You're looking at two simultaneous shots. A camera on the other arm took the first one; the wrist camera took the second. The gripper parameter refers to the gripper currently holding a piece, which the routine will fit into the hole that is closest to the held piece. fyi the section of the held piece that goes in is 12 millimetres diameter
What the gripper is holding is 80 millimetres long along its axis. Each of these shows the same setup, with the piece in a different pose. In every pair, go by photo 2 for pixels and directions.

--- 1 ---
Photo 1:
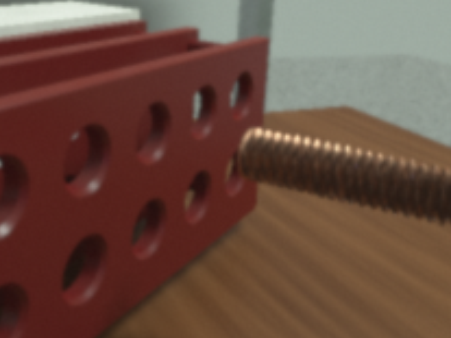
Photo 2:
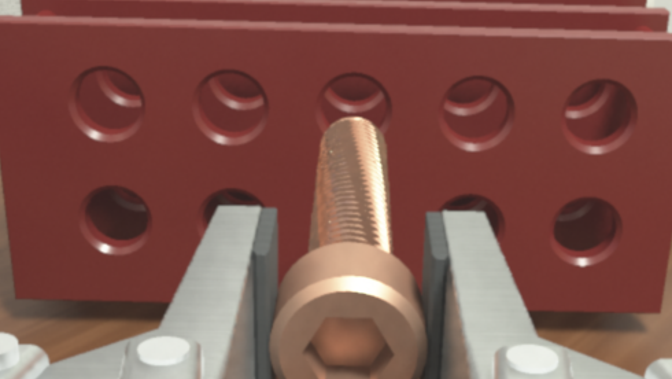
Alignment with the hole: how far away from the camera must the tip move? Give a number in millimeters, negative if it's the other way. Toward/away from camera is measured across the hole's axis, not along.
0.0

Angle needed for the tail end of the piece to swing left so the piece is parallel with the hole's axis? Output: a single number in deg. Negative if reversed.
0
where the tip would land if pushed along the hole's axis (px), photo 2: (353, 110)

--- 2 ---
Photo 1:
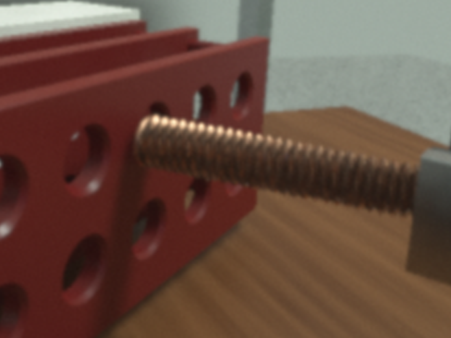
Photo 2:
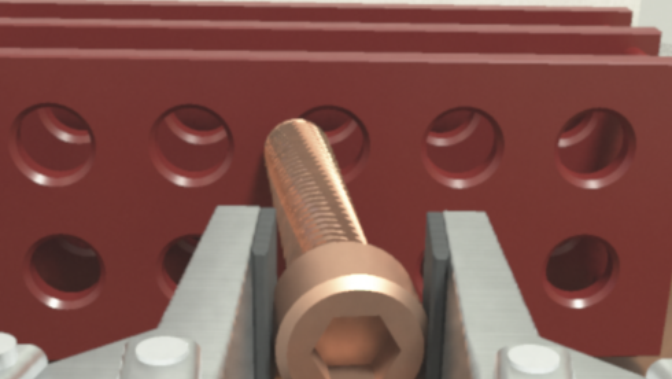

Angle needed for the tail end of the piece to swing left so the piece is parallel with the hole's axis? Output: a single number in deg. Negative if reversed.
4
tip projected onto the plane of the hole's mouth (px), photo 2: (296, 148)
